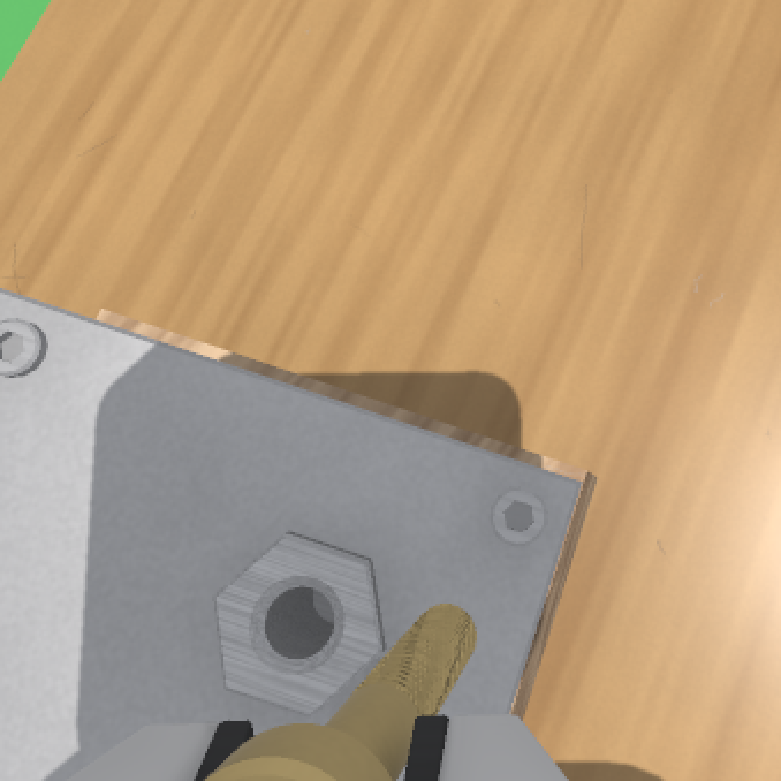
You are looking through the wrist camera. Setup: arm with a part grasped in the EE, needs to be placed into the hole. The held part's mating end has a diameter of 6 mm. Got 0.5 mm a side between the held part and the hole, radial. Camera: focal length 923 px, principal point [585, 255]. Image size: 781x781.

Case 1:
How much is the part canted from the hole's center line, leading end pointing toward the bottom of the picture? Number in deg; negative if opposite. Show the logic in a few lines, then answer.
Leading end at [446, 635]
20 mm back along its center line: [383, 722]
If it were straight, that would be at [426, 682]
The difference has a component of 40.6 px toward the bottom of the picture
At about 15.39 px/mm, that's 40.6 / 15.39 = 2.6 mm
Its rear end leans asin(2.6 / 20) = 7° that way, so its leading end points toward the top of the picture
Answer: -7
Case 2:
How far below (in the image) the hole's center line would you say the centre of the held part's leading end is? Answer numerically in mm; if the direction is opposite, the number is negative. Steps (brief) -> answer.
Leading end at [446, 635], hole at [297, 624]
Gap along the axis ≈ 9.7 mm
Pushed straight in, it lands at [452, 619]
Its miss has a component of 3.0 px toward the top of the picture
Scale that way ≈ 10.52 px/mm
Offset = 3.0 / 10.52 = 0.3 mm
Answer: -0.3
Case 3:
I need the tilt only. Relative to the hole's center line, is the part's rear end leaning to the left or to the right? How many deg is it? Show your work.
Leading end at [446, 635]
20 mm back along its center line: [383, 722]
If it were straight, that would be at [426, 682]
The difference has a component of 42.2 px to the left
At about 14.33 px/mm, that's 42.2 / 14.33 = 2.9 mm
Its rear end leans asin(2.9 / 20) = 8° that way, so its leading end points to the right
Answer: Left, 8°
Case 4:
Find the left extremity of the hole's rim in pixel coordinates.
[261, 625]
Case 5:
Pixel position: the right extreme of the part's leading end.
[477, 636]
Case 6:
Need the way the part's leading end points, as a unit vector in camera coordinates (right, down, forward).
[0.07, 0.10, 0.99]
